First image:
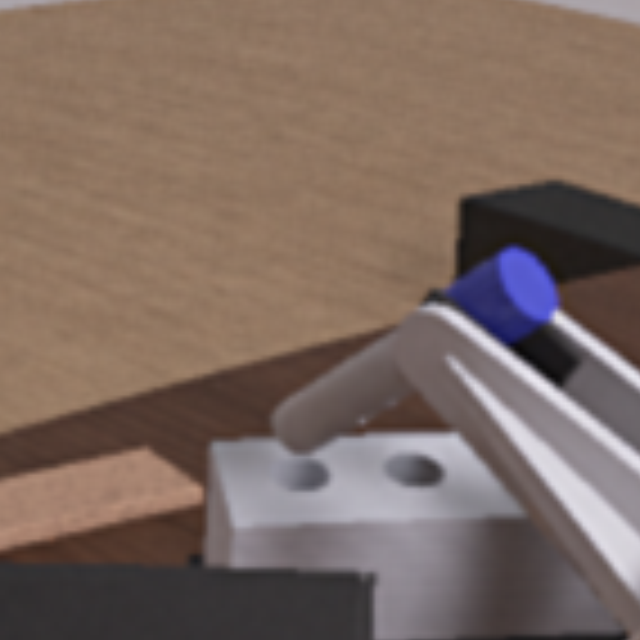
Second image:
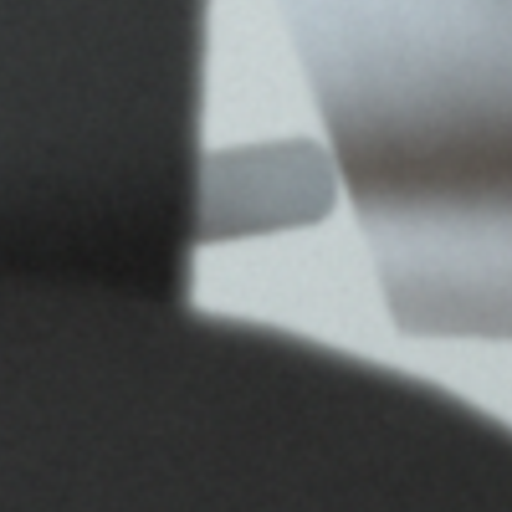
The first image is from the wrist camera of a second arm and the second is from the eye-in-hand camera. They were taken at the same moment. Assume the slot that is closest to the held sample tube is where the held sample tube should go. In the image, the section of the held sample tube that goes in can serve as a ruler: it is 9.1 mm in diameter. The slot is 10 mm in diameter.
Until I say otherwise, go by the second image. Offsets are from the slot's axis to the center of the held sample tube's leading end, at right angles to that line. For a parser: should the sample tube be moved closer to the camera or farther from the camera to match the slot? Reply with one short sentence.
It should be moved closer to the camera.
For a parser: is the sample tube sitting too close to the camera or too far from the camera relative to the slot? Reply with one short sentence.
It is too far from the camera.
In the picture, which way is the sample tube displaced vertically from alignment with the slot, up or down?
Down
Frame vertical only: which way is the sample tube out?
Toward the bottom
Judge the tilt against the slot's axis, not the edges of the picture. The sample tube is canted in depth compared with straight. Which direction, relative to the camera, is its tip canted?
Away from the camera
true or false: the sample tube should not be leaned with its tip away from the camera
true
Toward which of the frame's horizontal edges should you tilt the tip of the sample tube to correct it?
Toward the bottom edge
